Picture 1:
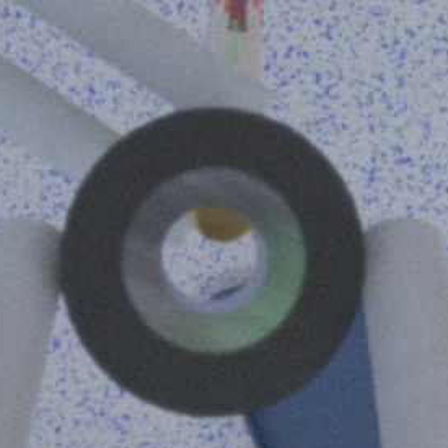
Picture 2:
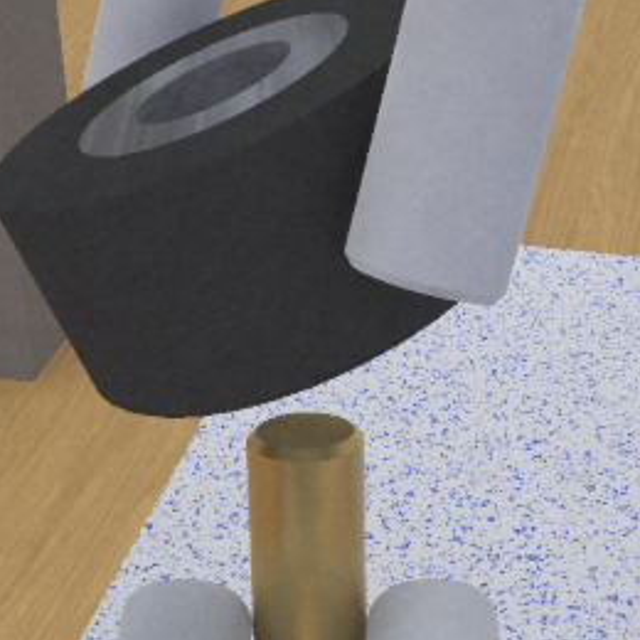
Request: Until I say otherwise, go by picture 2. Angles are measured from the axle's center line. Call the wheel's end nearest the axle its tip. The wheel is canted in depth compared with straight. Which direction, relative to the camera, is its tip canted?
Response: Away from the camera

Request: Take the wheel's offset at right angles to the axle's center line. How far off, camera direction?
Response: 1.4 mm too close to the camera.

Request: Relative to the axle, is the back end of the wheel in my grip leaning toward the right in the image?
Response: No

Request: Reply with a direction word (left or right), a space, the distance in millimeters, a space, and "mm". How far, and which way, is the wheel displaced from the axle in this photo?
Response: right 0.6 mm
